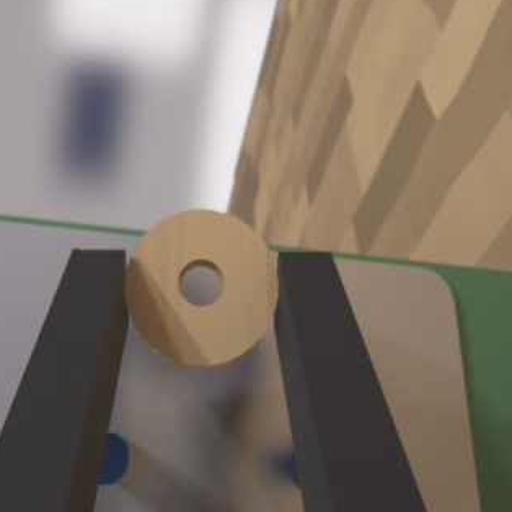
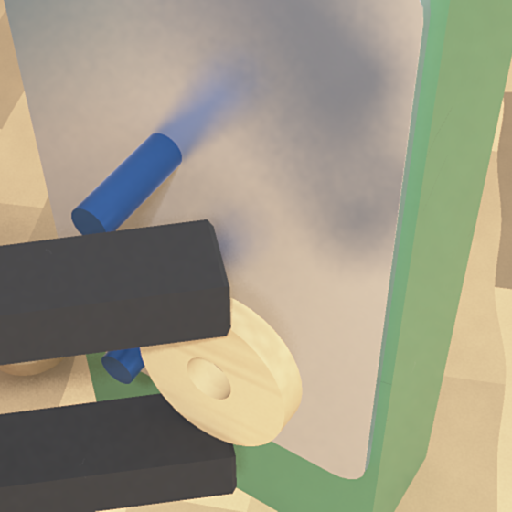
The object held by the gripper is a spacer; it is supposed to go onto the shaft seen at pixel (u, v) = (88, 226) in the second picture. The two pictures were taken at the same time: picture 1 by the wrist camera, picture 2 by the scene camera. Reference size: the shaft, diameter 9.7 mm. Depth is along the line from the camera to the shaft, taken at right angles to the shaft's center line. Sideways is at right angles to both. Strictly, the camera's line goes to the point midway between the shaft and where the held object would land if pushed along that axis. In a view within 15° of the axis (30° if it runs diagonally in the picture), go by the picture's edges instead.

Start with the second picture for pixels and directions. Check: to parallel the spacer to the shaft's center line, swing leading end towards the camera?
yes
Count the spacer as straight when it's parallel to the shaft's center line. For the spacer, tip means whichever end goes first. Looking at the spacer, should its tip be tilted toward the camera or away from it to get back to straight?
toward
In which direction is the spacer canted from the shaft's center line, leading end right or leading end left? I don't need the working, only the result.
right
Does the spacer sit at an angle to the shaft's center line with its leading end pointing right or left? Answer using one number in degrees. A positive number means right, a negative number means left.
4
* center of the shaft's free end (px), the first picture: x=106, y=458
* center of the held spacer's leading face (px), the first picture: x=201, y=288
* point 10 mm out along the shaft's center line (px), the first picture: x=104, y=461
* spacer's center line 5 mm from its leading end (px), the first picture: x=201, y=284
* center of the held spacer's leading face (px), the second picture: x=227, y=357
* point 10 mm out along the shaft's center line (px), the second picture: x=59, y=255
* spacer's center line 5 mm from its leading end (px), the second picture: x=214, y=372
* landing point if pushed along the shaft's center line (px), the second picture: x=236, y=346
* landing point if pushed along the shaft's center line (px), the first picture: x=199, y=291
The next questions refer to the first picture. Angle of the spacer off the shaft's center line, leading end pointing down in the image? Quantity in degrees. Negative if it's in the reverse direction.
0
